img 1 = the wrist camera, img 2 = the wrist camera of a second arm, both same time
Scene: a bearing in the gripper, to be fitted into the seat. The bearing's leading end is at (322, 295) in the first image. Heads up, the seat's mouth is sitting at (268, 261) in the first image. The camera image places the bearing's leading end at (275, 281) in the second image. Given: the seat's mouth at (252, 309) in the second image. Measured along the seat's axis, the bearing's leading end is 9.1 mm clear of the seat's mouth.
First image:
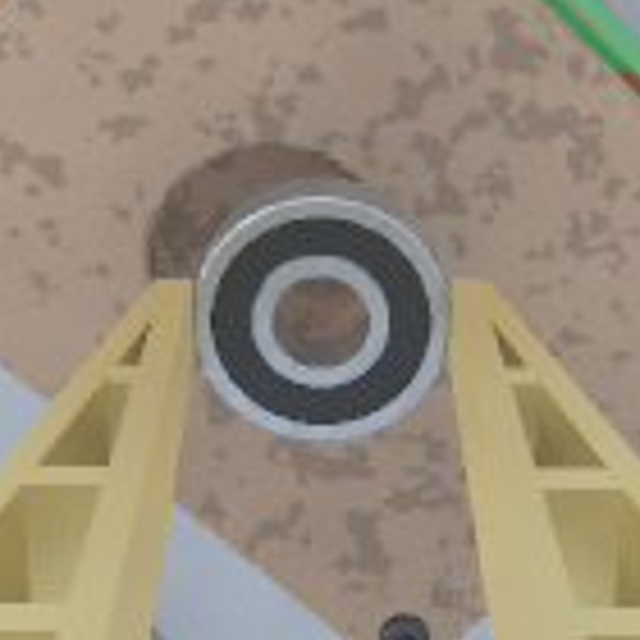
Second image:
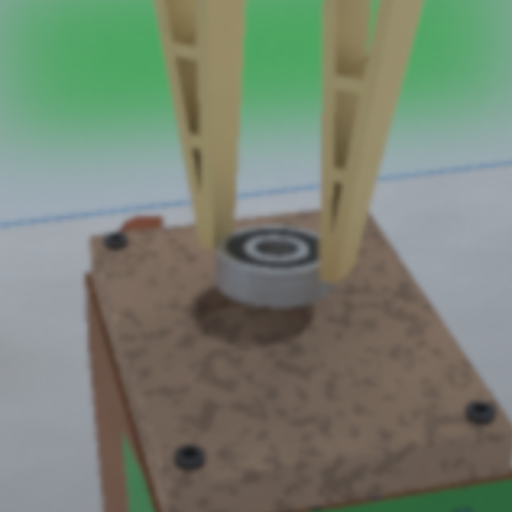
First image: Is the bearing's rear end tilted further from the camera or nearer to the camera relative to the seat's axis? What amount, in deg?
nearer, 8°

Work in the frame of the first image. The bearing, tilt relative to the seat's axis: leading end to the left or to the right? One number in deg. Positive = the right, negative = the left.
3

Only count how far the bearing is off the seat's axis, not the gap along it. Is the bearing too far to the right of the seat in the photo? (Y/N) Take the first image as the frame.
Y

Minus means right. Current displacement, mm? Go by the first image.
-5.4 mm

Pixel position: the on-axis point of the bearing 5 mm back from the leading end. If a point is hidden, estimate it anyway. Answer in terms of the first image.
(321, 312)

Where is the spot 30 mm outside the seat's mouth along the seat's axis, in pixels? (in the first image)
(274, 404)

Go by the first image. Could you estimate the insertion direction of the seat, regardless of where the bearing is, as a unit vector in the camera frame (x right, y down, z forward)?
[-0.02, -0.36, 0.93]

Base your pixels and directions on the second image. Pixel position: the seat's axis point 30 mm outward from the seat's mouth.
(254, 191)

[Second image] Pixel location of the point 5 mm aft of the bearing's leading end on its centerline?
(276, 260)

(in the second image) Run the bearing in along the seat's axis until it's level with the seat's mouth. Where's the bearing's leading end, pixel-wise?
(274, 316)

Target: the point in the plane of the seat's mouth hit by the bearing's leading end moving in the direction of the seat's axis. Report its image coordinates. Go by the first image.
(318, 257)

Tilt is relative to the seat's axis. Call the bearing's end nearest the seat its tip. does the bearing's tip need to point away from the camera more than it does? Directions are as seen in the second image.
yes

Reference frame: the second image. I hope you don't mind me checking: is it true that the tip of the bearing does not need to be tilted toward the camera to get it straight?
Yes

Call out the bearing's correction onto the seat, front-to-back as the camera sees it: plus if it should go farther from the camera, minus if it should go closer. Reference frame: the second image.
+2.3 mm

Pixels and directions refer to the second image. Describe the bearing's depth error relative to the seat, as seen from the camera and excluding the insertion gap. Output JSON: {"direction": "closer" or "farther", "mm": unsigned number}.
{"direction": "closer", "mm": 2.3}

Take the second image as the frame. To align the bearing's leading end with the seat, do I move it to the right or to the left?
left

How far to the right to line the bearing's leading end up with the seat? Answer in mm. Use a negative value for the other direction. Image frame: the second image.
-4.9
